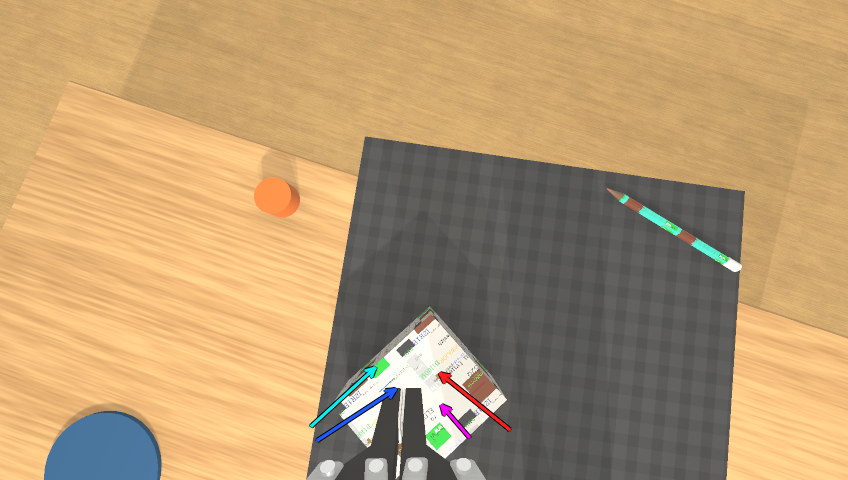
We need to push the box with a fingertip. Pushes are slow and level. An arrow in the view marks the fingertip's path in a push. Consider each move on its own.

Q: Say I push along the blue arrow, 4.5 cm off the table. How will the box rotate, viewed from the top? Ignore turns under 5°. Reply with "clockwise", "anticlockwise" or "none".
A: clockwise

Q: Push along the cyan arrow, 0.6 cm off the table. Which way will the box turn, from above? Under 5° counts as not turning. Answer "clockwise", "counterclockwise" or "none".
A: clockwise
